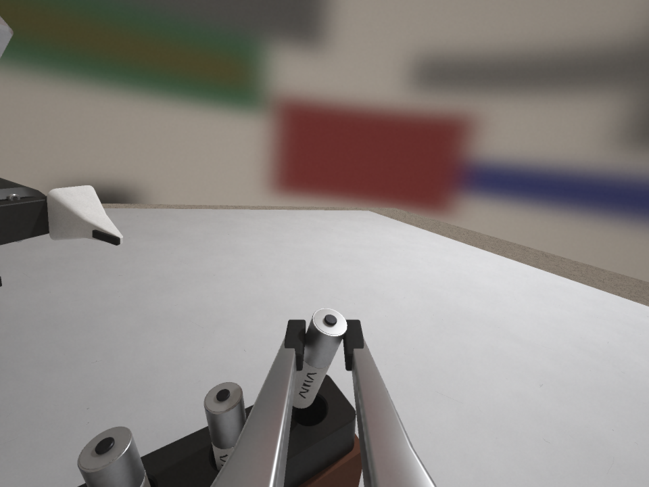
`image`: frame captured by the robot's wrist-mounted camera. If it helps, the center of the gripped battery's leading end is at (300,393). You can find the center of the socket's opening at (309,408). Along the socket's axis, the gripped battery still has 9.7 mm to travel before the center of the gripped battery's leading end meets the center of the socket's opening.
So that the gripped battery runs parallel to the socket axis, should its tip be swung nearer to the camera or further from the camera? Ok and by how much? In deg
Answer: Nearer, 11°

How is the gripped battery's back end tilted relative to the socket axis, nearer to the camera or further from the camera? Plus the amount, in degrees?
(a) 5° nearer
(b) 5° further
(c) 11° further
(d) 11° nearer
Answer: d

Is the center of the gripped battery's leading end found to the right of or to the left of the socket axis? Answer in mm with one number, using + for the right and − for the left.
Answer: -4

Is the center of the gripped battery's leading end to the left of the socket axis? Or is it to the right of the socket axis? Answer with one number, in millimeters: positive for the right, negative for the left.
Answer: -4

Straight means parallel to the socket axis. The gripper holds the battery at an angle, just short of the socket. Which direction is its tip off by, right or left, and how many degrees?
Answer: Left, 15 degrees
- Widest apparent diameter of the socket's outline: 35 px
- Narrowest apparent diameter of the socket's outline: 31 px
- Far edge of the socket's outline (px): (308,393)
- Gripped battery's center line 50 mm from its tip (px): (330,321)
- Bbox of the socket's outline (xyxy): [291, 393, 326, 424]
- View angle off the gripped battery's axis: 33°
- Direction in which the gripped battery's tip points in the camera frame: [-0.28, 0.83, 0.49]
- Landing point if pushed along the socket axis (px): (300,408)
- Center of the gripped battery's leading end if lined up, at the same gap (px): (308,393)
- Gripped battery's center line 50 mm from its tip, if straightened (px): (296,303)
